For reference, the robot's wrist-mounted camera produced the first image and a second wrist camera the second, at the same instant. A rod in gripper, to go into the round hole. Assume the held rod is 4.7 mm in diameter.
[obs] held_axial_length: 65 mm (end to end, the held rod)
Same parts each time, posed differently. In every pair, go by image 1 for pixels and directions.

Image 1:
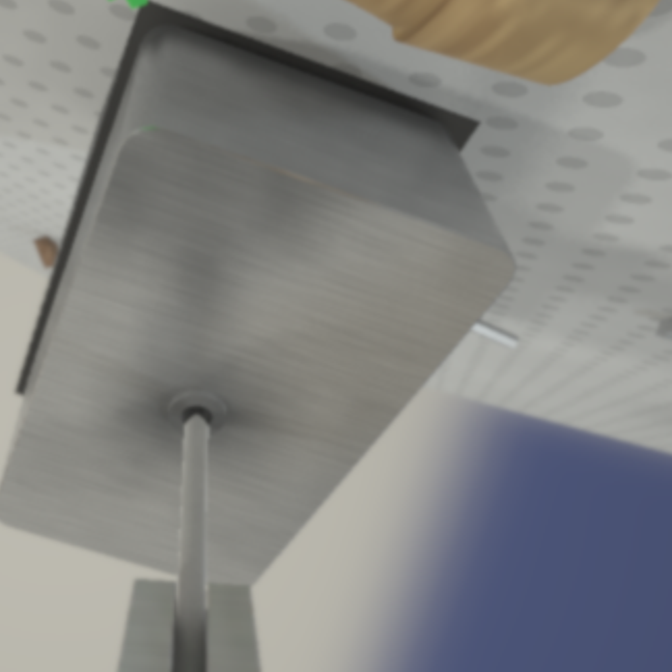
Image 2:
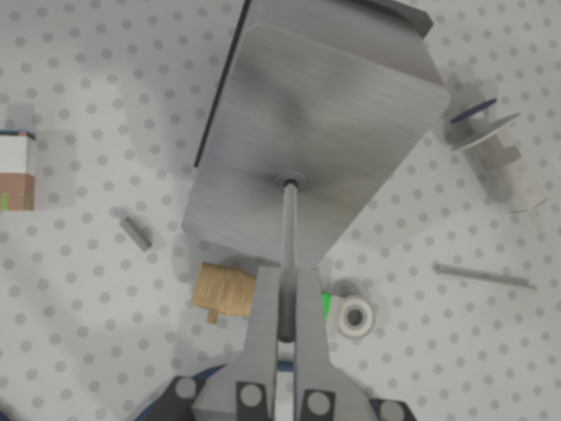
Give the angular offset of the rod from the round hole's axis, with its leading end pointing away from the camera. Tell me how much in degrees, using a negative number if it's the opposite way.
0.0

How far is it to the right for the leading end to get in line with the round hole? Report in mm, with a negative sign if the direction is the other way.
0.0

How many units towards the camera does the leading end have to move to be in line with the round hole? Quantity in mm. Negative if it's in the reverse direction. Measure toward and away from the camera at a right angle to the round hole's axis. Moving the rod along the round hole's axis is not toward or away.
0.0

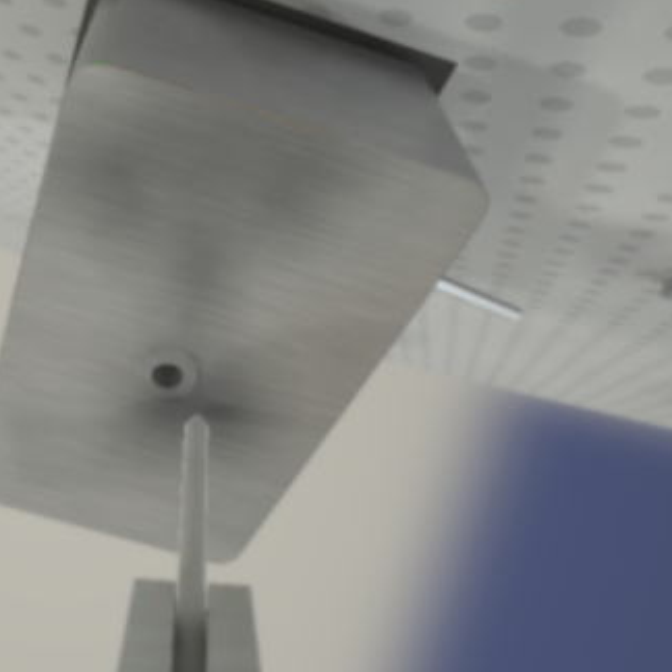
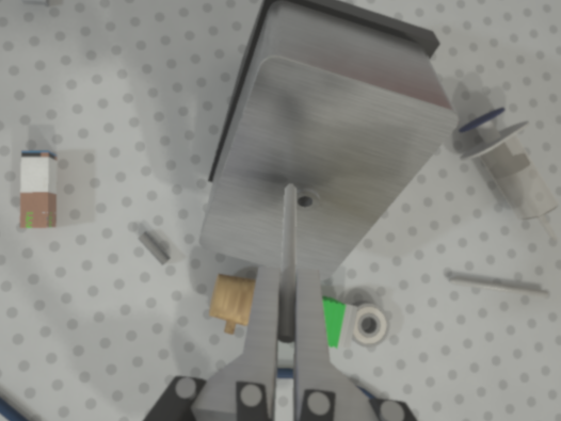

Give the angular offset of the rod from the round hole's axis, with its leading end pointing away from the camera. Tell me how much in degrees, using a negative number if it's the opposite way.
0.0

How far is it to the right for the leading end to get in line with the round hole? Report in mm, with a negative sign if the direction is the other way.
-6.3

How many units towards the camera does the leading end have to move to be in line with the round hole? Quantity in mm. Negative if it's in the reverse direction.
9.9
